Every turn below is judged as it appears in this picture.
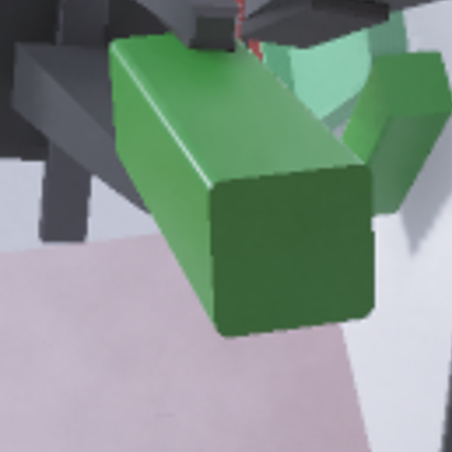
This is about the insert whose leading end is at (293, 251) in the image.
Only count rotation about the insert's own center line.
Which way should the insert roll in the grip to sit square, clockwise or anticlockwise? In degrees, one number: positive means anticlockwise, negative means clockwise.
-9

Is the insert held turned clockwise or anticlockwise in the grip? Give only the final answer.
anticlockwise
